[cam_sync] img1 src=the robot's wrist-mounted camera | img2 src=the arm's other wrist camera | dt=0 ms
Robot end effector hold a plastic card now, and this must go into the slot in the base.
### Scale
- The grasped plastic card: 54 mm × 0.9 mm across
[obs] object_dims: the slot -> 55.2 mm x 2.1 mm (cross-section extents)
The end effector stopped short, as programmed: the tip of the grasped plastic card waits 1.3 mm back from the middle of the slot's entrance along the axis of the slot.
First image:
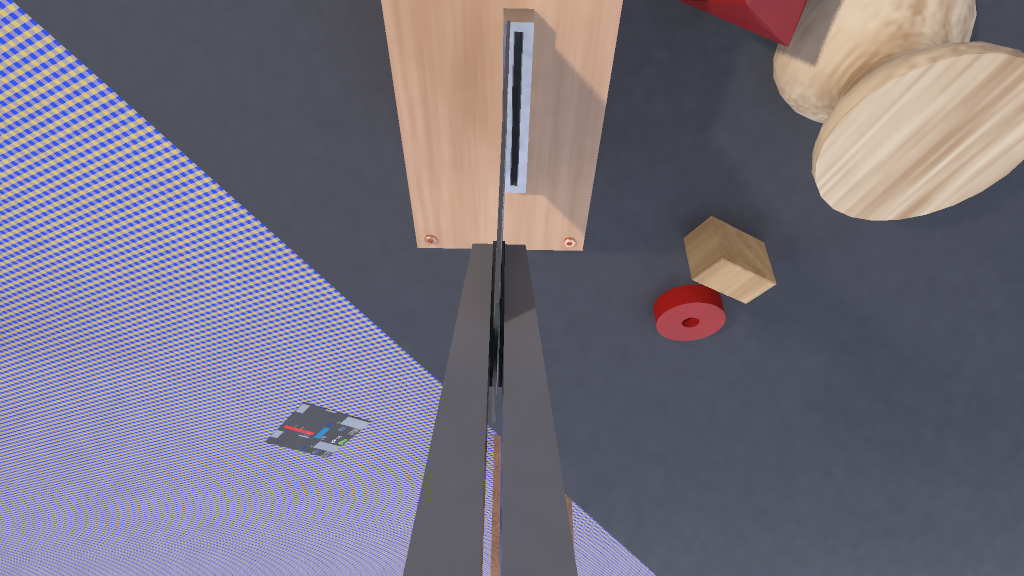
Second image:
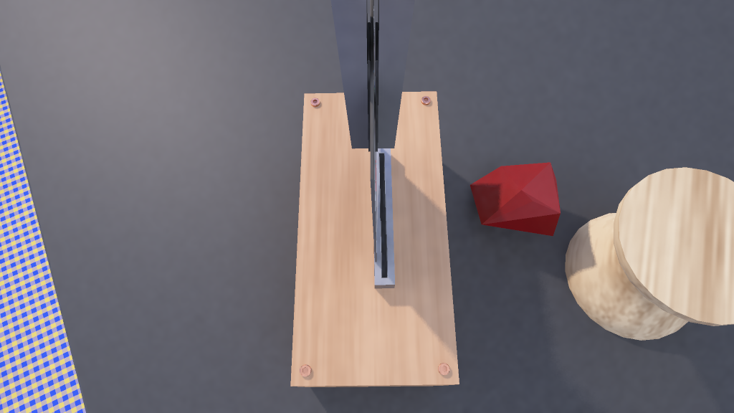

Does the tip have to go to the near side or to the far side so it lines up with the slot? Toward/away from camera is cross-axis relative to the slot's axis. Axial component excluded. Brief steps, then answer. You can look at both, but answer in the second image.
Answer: The second image: tip at (375, 198), slot at (383, 211)
The first image: tip at (506, 105), slot at (515, 118)
Let g be the gap along the axis, d the offset away from the second image's camera, and s the offset to the right in the second image
s ≈ -3.2 mm
In the second image it looks 5.5 mm out along the axis: 0.36 g + 0.93 d + 0.02 s = 5.5
In the first image it looks -3.6 mm out along the axis: 0.62 g - 0.79 d + 0.05 s = -3.6
Solving: g = 1.4 mm, d = 5.4 mm
Answer: Near side
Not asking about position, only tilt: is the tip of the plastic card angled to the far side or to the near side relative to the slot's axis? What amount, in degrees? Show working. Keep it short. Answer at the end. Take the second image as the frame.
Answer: Tip at (375, 198)
50 mm back along its center line: (374, 143)
If it were straight, that would be at (376, 137)
The difference has a component of 6.0 px to the near side
At about 2.78 px/mm, that's 6.0 / 2.78 = 2.2 mm
Its back end leans asin(2.2 / 50) = 3° that way, so its tip points to the far side
Answer: Far side, 3°
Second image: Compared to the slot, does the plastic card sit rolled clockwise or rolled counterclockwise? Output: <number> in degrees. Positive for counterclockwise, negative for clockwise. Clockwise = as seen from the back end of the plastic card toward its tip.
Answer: -1
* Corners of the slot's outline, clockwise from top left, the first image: (514, 33), (522, 33), (517, 185), (510, 185)
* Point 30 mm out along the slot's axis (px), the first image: (515, 189)
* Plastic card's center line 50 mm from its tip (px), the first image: (500, 240)
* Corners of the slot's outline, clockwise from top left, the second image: (379, 153), (384, 153), (387, 276), (382, 276)
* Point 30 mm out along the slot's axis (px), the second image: (384, 181)
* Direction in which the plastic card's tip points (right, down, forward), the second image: [0.03, 0.33, 0.94]
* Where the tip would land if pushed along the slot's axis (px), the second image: (375, 199)
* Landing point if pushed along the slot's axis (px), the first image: (506, 102)
